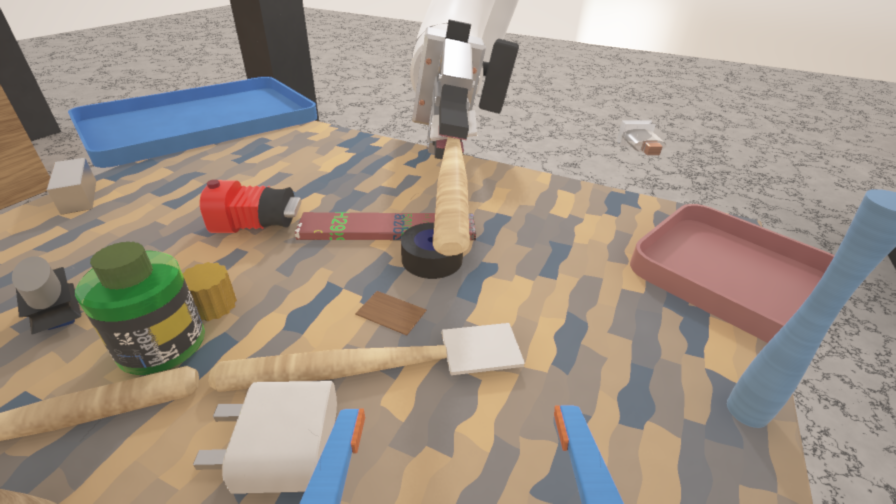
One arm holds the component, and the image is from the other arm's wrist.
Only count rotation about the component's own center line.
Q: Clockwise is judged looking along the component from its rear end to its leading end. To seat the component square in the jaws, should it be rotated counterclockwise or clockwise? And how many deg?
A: 19° counterclockwise

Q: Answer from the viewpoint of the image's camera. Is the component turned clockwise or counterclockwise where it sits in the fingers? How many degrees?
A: 19° counterclockwise

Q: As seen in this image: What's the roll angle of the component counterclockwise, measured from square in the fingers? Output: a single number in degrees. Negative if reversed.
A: 19

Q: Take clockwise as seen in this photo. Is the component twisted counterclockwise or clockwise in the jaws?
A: Counterclockwise
